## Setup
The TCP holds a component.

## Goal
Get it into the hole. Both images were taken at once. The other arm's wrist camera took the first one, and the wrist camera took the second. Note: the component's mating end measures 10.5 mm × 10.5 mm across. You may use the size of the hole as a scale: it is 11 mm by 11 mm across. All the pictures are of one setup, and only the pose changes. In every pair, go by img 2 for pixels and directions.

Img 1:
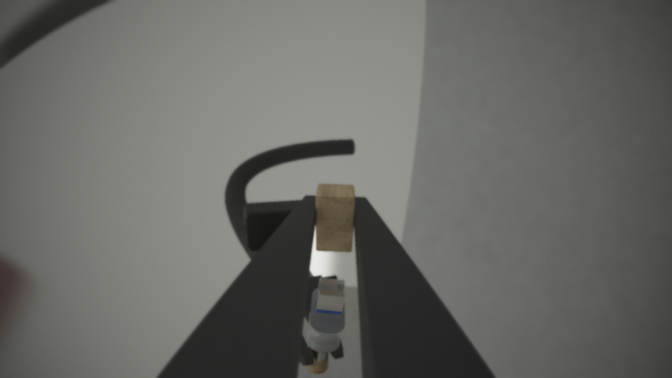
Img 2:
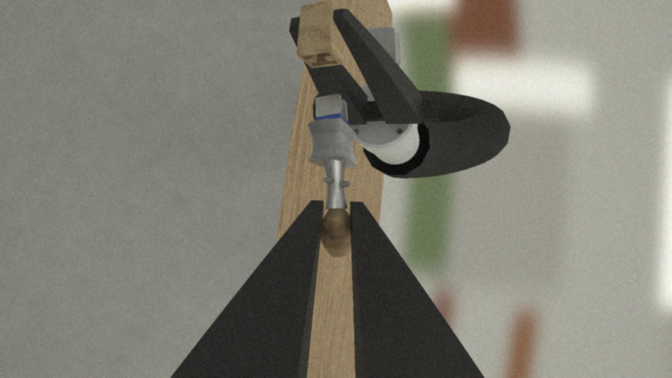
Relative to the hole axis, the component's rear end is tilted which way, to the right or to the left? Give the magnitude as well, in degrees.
4.4° right

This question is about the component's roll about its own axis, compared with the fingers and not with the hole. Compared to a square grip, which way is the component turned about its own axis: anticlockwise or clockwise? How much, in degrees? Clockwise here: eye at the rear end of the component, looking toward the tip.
19.0° anticlockwise

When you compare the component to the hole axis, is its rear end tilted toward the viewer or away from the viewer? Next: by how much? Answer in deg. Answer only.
6.9° toward

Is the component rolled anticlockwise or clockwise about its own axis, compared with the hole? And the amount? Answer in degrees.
0.8° clockwise

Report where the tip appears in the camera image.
(331, 99)

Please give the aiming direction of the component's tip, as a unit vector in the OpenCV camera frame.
[-0.05, -0.99, 0.10]

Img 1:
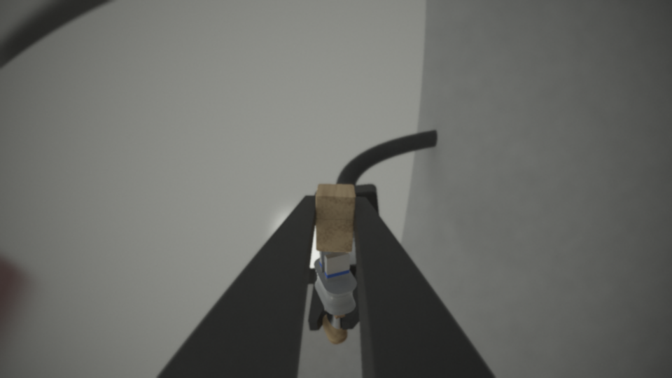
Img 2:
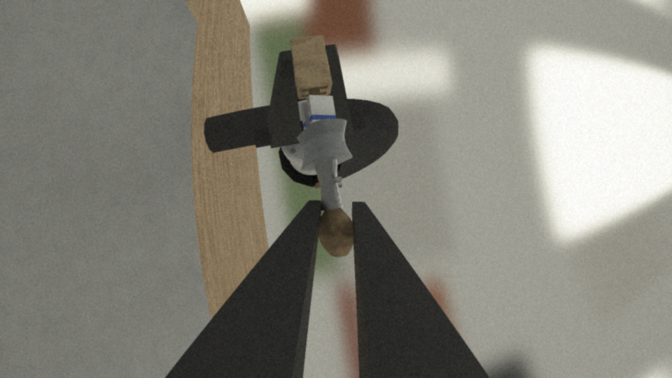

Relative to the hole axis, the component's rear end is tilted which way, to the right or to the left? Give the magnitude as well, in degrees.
1.4° left

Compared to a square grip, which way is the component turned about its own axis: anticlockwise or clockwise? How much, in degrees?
26.0° clockwise

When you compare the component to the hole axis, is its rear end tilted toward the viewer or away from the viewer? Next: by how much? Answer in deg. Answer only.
5.0° toward

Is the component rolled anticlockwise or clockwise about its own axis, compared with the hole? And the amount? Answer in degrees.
21.3° clockwise

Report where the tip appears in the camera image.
(316, 100)

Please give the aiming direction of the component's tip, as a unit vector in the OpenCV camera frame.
[-0.15, -0.99, 0.07]

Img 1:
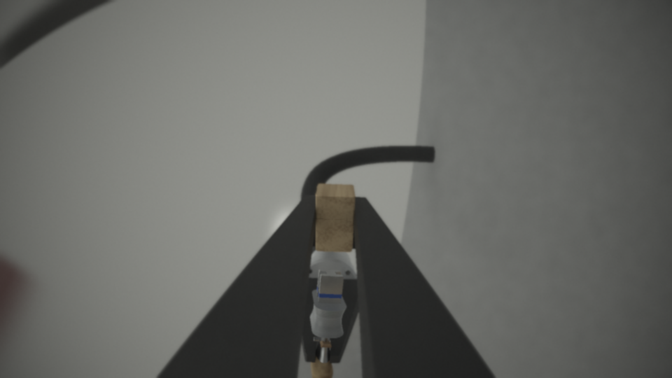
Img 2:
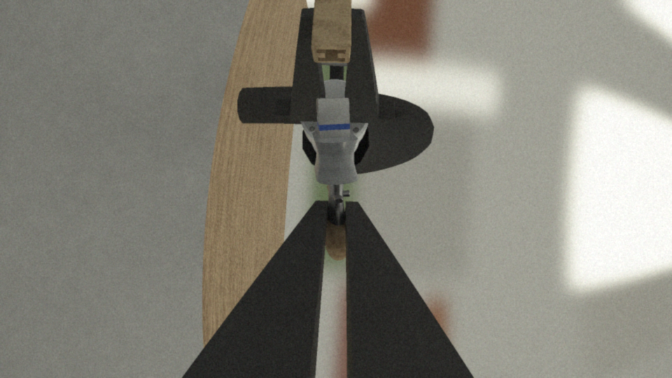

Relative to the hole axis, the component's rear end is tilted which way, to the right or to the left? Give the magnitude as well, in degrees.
4.3° right

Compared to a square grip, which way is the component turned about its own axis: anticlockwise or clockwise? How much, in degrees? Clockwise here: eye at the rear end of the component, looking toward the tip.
8.3° clockwise

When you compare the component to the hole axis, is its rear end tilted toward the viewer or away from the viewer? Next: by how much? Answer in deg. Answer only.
19.3° away

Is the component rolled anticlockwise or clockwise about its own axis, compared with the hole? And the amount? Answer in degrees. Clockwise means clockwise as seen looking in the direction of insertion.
7.6° clockwise

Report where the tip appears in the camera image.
(331, 98)

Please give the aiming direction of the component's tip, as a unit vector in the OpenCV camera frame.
[-0.04, -0.94, -0.35]

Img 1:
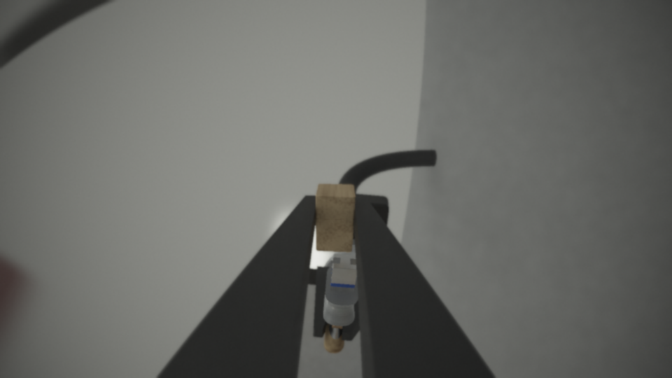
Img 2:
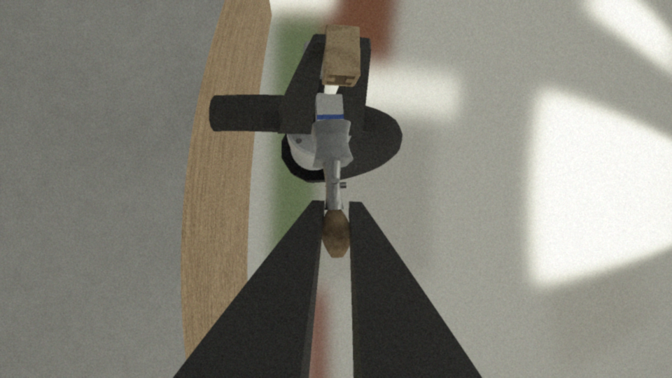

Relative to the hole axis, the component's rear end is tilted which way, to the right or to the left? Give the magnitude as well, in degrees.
3.9° right

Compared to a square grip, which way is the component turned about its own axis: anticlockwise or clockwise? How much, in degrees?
6.8° clockwise

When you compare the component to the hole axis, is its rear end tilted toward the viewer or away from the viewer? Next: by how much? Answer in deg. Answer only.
3.6° toward

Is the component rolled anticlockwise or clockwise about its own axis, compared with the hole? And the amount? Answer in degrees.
0.8° anticlockwise

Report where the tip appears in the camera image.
(328, 98)

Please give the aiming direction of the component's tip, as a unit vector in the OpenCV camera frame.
[-0.06, -1.00, 0.06]

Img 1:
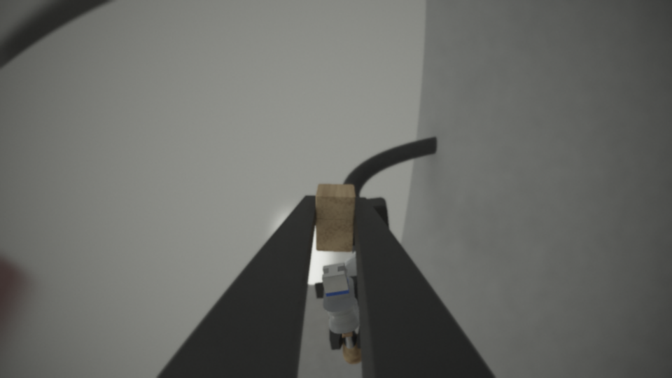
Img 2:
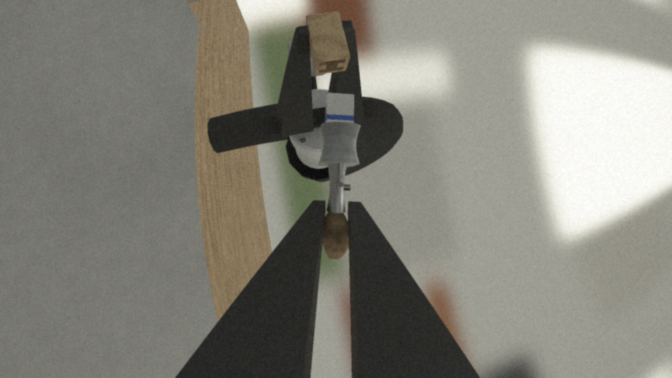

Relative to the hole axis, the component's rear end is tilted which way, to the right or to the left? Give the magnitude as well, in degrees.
13.0° left

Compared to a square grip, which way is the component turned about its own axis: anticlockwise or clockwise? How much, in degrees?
6.2° clockwise

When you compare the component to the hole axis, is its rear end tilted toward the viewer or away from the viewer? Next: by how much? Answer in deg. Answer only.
0.2° away

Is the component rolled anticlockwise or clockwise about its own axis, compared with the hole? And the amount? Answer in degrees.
0.7° clockwise

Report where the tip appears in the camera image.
(339, 97)

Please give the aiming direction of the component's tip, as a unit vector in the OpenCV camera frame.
[0.03, -1.00, -0.02]
